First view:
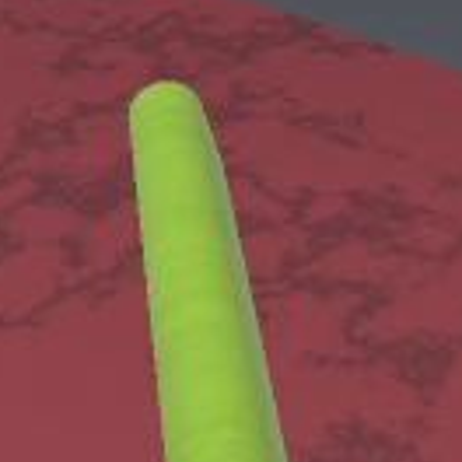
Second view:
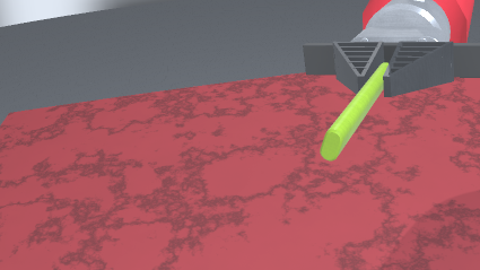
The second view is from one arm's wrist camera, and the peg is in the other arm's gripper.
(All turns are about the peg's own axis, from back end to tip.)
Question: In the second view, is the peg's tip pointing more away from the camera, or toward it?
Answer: toward

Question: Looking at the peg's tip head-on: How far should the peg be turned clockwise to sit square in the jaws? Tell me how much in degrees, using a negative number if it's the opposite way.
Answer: -22
